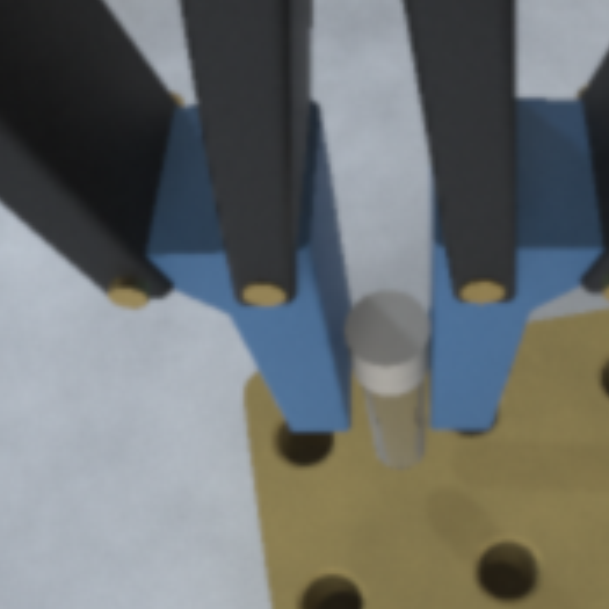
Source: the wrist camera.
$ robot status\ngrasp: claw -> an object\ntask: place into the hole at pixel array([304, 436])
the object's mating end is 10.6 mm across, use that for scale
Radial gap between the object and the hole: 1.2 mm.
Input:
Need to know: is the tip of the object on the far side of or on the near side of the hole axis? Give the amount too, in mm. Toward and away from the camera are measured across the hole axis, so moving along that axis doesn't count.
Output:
10.8 mm to the near side

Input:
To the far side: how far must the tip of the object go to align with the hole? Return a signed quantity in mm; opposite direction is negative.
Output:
+10.8

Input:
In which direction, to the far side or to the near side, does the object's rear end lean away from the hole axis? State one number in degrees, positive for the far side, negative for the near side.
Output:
-0.2
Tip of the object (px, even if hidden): (400, 446)
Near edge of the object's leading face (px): (406, 467)
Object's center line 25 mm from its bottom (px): (395, 401)
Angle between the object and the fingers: 0.7°
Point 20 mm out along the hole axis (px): (291, 403)
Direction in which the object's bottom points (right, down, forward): [-0.01, 0.41, 0.91]
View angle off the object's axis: 18.9°
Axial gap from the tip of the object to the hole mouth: 9.7 mm
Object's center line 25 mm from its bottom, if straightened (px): (397, 401)
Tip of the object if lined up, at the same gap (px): (298, 421)
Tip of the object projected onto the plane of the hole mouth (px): (401, 460)
